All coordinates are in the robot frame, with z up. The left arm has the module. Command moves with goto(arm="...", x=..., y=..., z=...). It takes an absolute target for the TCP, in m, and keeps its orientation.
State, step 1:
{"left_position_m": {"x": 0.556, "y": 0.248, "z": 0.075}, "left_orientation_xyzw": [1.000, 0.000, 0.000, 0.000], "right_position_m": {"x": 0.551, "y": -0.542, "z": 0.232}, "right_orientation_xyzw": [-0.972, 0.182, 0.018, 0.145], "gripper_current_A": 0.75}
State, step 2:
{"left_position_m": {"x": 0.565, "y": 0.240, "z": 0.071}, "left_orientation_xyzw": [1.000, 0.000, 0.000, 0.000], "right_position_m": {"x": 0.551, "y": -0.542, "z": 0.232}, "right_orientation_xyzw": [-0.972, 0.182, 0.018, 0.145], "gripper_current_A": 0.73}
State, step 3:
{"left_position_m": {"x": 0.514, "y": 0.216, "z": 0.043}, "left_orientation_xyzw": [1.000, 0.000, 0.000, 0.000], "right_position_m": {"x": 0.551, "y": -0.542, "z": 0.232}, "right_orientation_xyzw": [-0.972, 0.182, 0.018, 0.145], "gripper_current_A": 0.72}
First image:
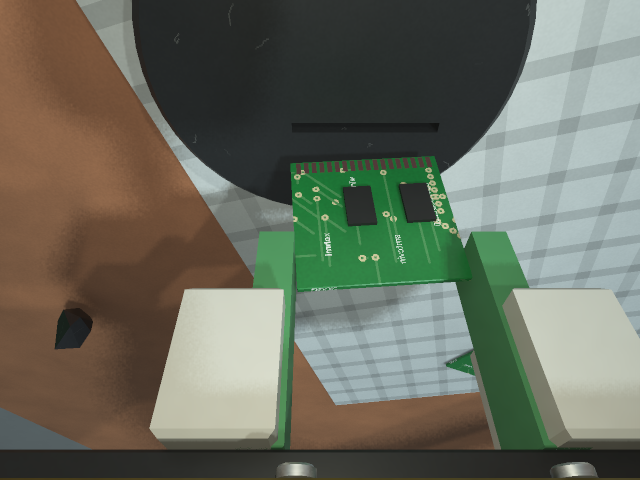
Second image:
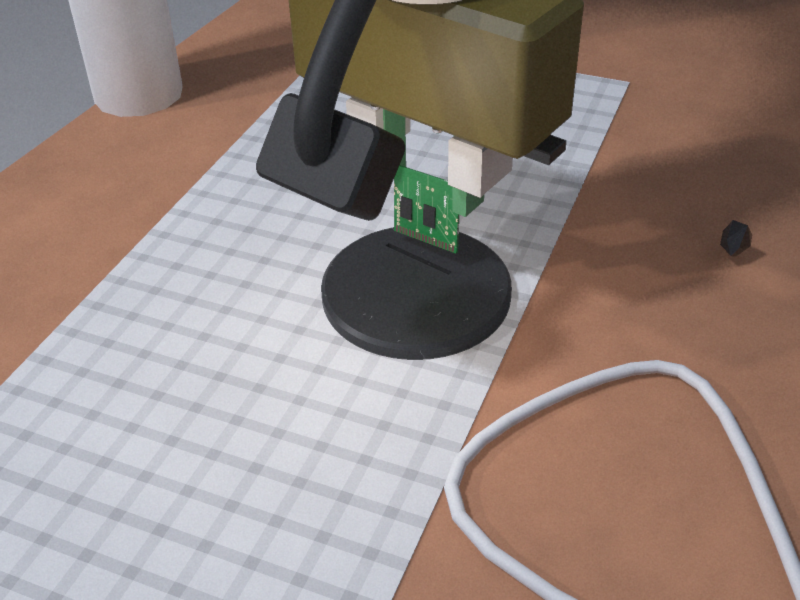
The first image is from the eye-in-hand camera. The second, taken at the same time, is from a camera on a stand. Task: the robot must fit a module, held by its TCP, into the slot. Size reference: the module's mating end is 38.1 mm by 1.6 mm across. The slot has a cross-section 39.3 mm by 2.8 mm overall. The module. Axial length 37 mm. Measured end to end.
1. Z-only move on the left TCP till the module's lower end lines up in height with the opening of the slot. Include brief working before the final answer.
Now at {"x": 0.514, "y": 0.216, "z": 0.043}
Move by {"x": 0.000, "y": 0.000, "z": -0.008}
x: 0.514 + 0.000 = 0.514
y: 0.216 + 0.000 = 0.216
z: 0.043 - 0.008 = 0.035
Answer: goto(arm="left", x=0.514, y=0.216, z=0.035)
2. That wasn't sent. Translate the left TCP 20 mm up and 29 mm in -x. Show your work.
Now at {"x": 0.514, "y": 0.216, "z": 0.043}
Move by {"x": -0.029, "y": 0.000, "z": 0.020}
x: 0.514 - 0.029 = 0.485
y: 0.216 + 0.000 = 0.216
z: 0.043 + 0.020 = 0.063
Answer: goto(arm="left", x=0.485, y=0.216, z=0.063)
